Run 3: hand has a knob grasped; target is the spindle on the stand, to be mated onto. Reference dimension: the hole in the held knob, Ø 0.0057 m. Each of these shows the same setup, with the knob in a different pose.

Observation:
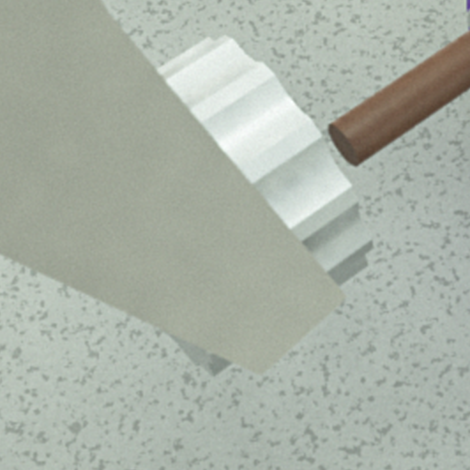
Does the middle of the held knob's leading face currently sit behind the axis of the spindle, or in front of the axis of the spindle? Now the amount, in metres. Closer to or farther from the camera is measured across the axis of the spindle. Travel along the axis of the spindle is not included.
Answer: 0.0020 m in front
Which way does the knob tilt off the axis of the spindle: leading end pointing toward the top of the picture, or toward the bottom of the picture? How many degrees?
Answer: 0 degrees
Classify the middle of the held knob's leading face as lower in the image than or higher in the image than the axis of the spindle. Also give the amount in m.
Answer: 0.0024 m higher
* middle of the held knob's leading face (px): [288, 155]
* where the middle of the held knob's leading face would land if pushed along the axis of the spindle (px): [334, 123]

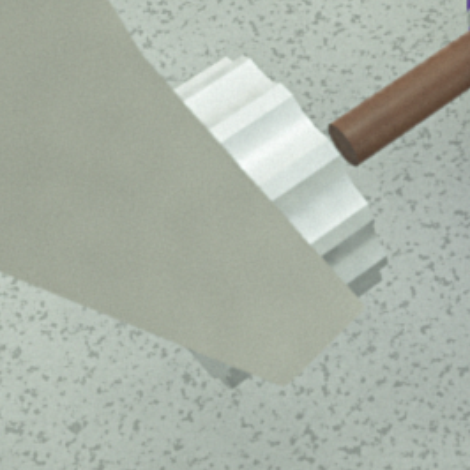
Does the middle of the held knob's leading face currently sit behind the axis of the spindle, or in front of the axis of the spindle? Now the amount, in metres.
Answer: 0.0000 m
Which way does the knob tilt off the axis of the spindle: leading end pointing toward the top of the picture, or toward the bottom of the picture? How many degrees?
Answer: 0 degrees
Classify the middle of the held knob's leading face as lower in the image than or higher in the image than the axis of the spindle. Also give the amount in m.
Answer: 0.0000 m
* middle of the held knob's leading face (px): [304, 172]
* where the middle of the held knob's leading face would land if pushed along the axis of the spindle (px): [343, 145]

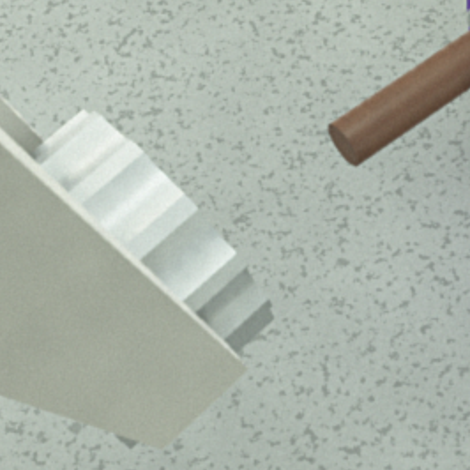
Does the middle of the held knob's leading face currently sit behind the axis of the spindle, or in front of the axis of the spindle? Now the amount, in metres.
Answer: 0.0007 m behind
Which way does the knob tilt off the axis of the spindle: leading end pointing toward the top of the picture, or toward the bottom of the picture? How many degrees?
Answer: 7 degrees up
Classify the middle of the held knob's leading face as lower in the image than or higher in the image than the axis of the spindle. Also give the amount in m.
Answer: 0.0032 m higher
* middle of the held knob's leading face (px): [180, 217]
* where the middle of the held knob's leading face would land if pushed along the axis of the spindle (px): [324, 121]

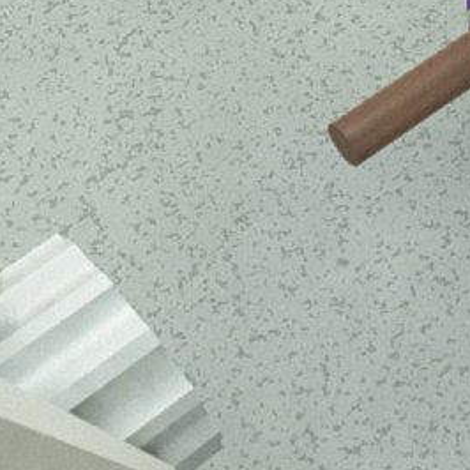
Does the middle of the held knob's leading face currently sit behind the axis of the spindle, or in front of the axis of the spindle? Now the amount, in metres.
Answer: 0.0066 m behind
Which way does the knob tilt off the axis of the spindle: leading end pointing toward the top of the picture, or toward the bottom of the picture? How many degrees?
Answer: 1 degree up
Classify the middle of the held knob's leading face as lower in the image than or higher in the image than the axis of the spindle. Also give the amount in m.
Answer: 0.0051 m lower
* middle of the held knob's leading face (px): [141, 343]
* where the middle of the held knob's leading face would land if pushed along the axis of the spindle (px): [355, 194]

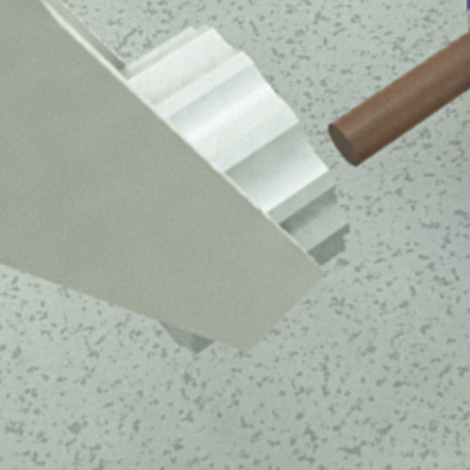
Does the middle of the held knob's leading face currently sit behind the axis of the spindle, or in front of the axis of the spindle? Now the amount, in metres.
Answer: 0.0031 m behind
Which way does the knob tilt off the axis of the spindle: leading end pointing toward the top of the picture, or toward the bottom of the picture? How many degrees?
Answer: 0 degrees
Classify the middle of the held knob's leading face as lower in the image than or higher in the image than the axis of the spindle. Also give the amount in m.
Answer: 0.0048 m higher
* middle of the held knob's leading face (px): [268, 141]
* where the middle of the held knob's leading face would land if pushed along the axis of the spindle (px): [311, 113]

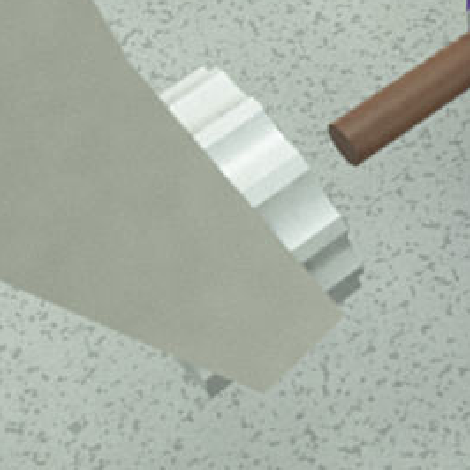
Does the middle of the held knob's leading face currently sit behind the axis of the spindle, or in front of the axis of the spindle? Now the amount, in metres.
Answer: 0.0013 m behind
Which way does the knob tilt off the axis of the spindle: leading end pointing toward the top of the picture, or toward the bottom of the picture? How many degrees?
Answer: 1 degree up
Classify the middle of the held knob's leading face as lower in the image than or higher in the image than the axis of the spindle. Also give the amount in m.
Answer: 0.0006 m higher
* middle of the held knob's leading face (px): [282, 179]
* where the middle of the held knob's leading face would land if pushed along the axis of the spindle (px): [337, 143]

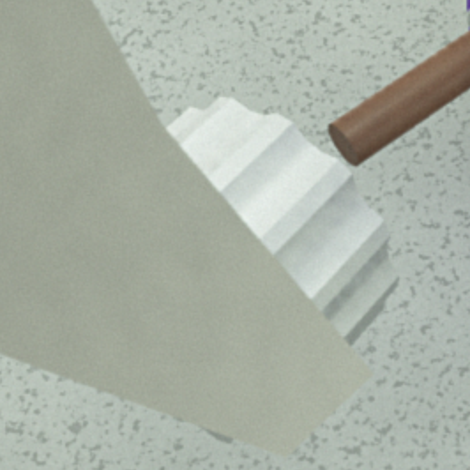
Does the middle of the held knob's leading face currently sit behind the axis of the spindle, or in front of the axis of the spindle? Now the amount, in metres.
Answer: 0.0031 m in front
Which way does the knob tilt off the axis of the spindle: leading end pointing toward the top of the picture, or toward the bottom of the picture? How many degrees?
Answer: 9 degrees up
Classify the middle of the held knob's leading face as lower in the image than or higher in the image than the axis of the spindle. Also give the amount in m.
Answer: 0.0025 m lower
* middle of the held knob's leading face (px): [286, 213]
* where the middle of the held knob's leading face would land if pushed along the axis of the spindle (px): [363, 160]
